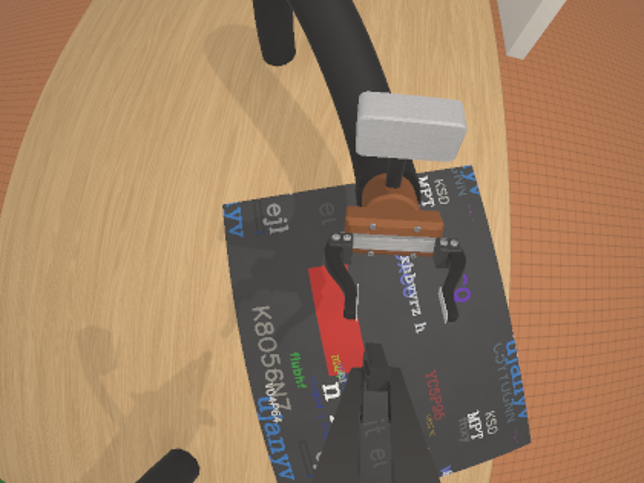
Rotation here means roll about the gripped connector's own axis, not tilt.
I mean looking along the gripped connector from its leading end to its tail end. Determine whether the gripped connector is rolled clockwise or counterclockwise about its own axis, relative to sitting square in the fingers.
counterclockwise
